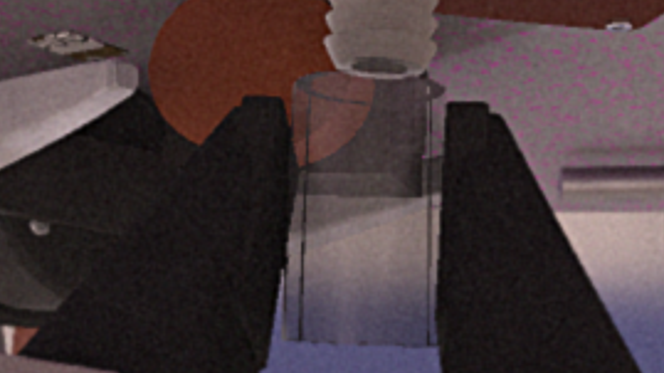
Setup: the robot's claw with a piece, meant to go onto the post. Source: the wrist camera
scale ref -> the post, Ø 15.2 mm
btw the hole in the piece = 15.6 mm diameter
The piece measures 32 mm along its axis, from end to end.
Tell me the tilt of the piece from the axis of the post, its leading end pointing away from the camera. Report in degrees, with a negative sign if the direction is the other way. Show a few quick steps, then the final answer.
If it were straight, the piece would be seen about 77° from end-on
It's seen about 76° from end-on
Its back end leans 77 - 76 = 1° nearer to the camera, so its leading end points further from the camera
Answer: 1
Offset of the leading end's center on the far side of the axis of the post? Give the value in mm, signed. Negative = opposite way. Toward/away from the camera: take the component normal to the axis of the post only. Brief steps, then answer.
Leading end at (370, 88), post at (379, 68)
Gap along the axis ≈ 4.0 mm
Pushed straight on, it lands at (371, 58)
Its miss has a component of 9.5 px nearer to the camera
Scale that way ≈ 1.9 px/mm
Offset = 9.5 / 1.9 = 5.0 mm
Answer: -5.0
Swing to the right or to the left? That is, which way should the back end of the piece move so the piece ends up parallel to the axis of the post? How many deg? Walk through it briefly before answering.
Leading end at (370, 88)
30 mm back along its center line: (364, 324)
If it were straight, that would be at (362, 324)
The difference has a component of 2.5 px to the right
At about 8.38 px/mm, that's 2.5 / 8.38 = 0.3 mm
Its back end leans asin(0.3 / 30) = 1° that way, so its leading end points to the left
Answer: 1° left
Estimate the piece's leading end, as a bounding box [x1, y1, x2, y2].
[293, 68, 447, 105]
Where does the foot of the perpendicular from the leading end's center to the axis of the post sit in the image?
(378, 97)
